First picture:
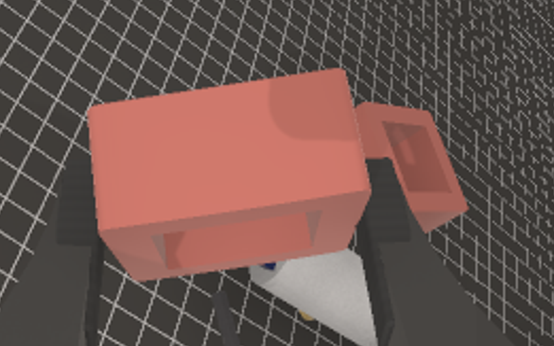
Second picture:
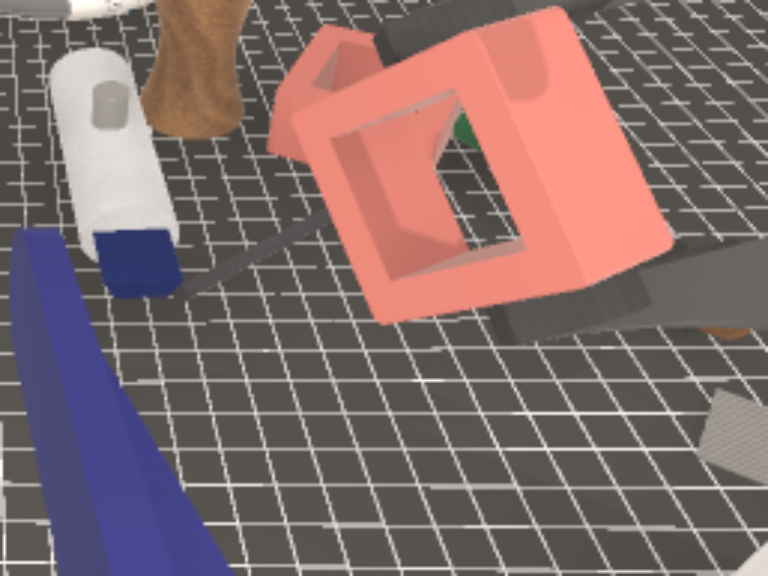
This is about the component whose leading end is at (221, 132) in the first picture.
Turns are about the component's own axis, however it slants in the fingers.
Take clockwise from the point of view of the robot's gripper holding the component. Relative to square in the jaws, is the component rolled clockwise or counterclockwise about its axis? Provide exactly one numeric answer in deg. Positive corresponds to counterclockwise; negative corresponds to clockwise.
5
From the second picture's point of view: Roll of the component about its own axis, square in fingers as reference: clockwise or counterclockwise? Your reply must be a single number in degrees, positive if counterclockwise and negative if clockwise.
-5
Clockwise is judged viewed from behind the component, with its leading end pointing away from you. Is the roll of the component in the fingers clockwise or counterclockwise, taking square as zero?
Counterclockwise
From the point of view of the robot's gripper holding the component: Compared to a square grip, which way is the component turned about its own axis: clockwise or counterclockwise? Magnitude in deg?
Counterclockwise, 5°
